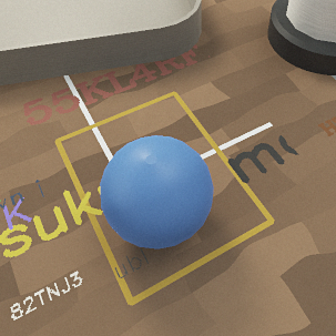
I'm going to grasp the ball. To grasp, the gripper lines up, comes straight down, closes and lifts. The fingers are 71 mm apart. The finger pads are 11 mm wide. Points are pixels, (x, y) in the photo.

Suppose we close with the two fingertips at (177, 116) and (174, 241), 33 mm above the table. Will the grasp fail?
No.
